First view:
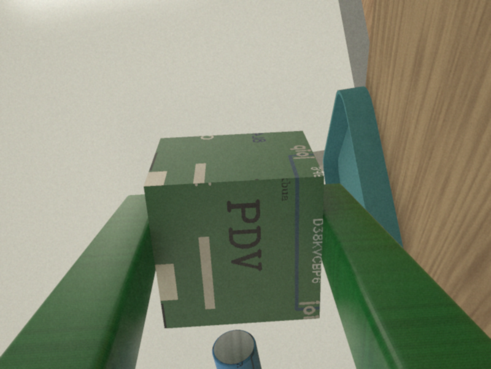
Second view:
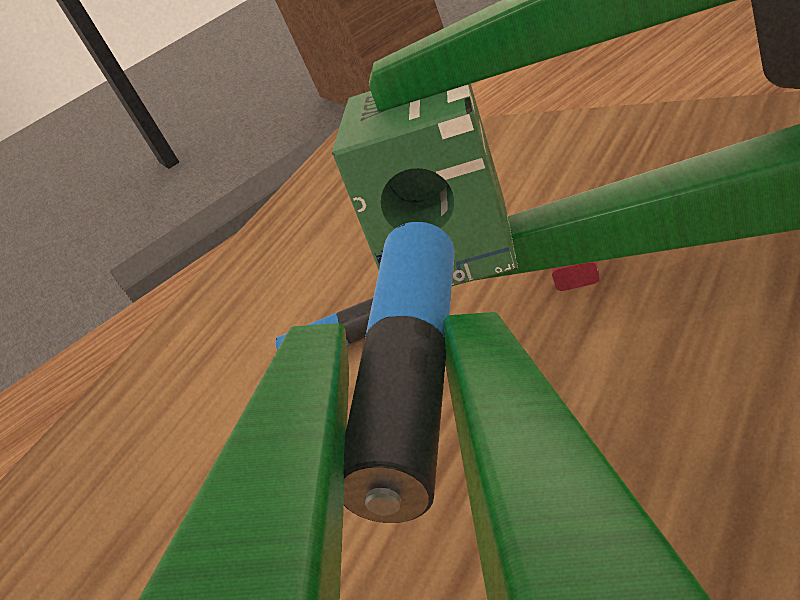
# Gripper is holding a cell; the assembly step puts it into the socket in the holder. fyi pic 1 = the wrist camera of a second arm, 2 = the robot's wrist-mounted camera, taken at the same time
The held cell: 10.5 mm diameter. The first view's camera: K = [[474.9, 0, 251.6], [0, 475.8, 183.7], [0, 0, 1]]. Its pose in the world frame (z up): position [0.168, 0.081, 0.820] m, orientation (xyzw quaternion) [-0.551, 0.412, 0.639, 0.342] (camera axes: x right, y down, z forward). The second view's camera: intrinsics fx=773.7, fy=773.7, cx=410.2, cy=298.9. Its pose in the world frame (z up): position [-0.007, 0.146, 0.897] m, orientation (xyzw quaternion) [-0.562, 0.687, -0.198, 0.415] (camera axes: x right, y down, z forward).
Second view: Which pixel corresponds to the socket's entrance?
x=417, y=202
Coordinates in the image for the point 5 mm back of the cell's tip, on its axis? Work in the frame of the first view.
x=237, y=360
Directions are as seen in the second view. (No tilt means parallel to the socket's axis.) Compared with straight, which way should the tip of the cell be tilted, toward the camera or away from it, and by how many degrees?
Away from the camera, 8.8°
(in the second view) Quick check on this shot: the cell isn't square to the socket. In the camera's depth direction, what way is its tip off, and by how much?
Toward the camera, 8.8°
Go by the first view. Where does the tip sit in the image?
x=233, y=346
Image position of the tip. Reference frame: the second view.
x=419, y=249
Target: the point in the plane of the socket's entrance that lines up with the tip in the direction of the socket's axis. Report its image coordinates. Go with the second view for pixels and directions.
x=420, y=202
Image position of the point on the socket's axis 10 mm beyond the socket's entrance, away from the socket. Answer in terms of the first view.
x=231, y=321
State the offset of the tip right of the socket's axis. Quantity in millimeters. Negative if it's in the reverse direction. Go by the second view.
0.5
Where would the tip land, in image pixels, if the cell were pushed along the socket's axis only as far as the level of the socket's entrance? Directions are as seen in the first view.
x=229, y=286
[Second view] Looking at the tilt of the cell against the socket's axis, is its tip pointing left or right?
Right
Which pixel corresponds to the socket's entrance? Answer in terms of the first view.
x=229, y=285
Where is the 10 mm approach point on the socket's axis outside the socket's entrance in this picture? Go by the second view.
x=416, y=229
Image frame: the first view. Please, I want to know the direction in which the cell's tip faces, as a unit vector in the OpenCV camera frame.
[-0.15, -0.84, -0.53]
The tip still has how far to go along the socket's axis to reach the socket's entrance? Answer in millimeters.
17.1 mm
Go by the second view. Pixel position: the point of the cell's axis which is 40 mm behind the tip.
x=388, y=465
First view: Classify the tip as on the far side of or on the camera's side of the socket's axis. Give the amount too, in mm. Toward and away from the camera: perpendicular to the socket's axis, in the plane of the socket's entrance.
Camera's side, 0.5 mm
